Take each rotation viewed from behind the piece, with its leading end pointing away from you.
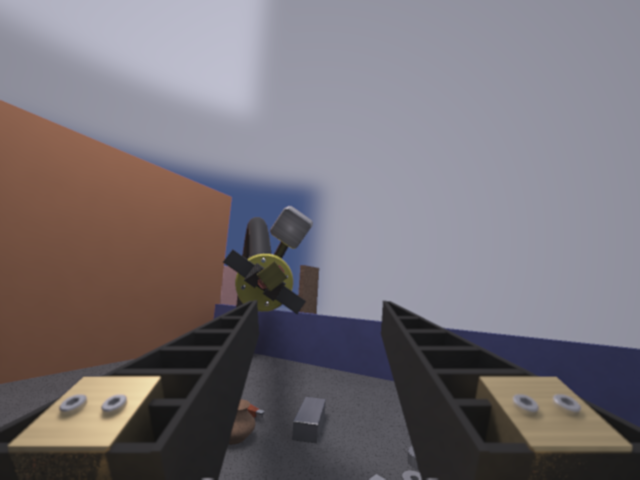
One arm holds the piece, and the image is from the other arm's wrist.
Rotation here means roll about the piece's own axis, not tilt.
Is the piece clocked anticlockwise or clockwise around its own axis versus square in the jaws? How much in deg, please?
anticlockwise, 16 degrees

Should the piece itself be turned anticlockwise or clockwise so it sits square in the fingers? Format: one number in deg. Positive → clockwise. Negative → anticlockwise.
16
